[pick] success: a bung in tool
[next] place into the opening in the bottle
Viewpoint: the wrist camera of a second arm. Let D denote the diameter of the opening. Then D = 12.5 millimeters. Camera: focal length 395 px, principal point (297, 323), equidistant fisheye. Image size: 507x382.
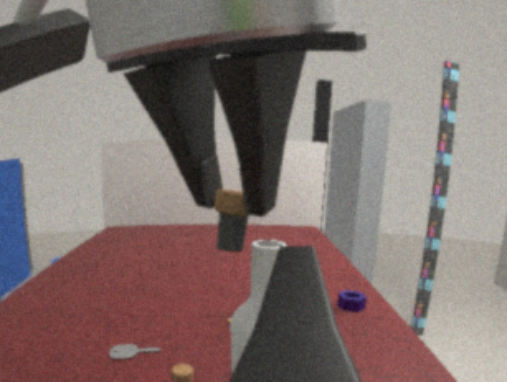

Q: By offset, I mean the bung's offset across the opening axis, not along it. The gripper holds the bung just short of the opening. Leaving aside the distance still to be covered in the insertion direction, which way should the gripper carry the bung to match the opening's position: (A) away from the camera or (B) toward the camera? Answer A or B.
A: A
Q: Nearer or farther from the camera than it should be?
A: nearer
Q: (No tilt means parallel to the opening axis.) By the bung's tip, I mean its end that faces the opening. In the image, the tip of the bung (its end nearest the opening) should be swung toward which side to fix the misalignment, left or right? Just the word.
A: right
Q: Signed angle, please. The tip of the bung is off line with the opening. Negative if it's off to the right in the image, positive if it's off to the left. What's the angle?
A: 6°
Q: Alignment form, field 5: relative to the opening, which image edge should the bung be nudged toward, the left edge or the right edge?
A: Right edge
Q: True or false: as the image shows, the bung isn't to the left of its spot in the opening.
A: False
